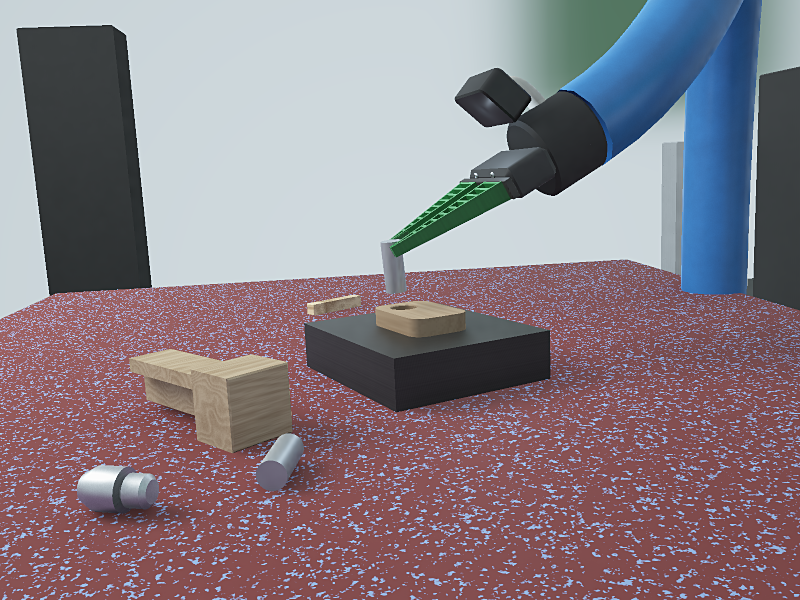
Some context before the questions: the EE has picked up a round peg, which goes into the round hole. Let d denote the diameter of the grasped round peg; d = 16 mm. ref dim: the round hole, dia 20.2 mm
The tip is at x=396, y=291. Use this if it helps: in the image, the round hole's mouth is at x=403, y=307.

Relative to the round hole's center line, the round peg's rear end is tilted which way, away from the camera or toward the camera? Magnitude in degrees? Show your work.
If it were straight, the round peg would be seen about 81° from end-on
It's seen about 79° from end-on
Its rear end leans 81 - 79 = 2° toward the camera, so its tip points away from the camera
=> toward, 2°
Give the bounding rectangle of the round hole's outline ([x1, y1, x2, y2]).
[390, 304, 416, 309]
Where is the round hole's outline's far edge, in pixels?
x=403, y=304
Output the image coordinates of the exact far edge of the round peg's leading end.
x=396, y=289
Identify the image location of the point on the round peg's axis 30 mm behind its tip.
x=392, y=252
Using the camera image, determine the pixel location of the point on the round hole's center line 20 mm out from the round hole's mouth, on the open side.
x=402, y=281
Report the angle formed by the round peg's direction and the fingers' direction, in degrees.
66°
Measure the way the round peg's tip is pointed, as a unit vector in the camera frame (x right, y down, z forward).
[0.11, 0.97, 0.20]
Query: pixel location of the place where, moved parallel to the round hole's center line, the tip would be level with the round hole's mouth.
x=397, y=307
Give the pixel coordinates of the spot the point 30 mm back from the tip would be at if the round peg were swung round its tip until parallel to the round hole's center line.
x=394, y=252
